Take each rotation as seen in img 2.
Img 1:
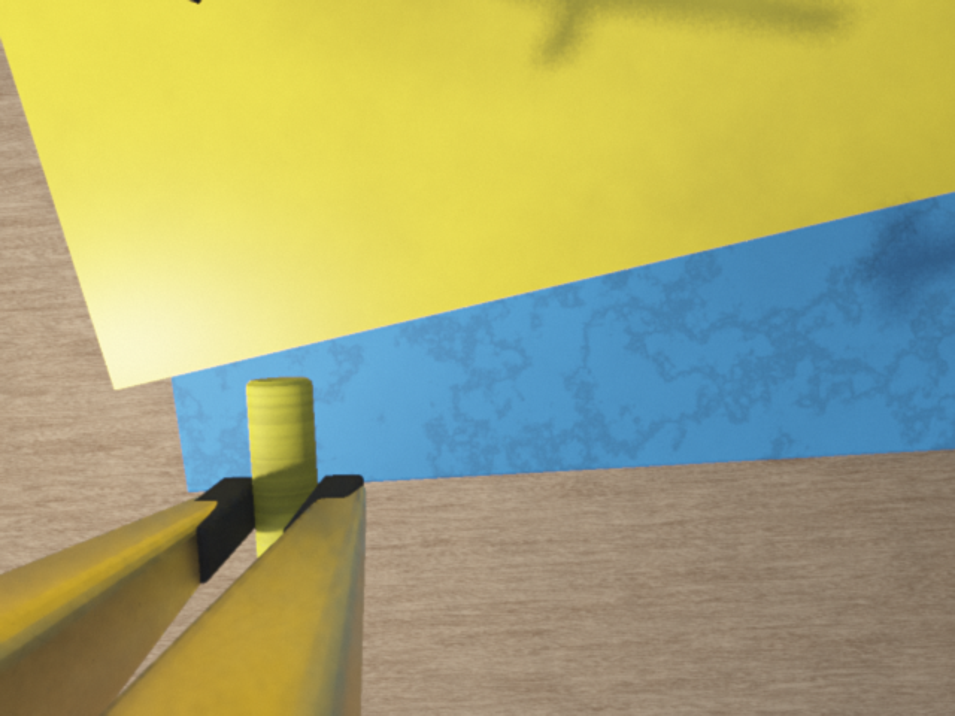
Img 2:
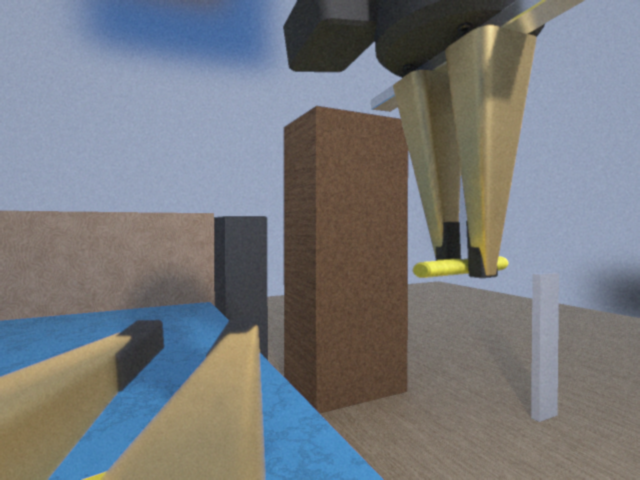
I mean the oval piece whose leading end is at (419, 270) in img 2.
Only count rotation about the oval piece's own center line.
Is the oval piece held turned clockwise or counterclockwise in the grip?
Counterclockwise
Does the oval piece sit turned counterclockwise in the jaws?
Yes
